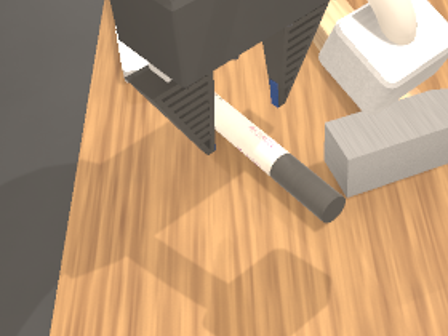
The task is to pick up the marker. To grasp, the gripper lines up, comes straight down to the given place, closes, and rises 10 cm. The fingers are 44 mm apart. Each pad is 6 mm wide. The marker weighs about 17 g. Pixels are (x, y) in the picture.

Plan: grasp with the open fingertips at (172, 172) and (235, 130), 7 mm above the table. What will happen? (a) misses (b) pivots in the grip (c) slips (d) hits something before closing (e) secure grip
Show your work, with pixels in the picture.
Way in: a finger hits the marker at (232, 115).
Answer: d
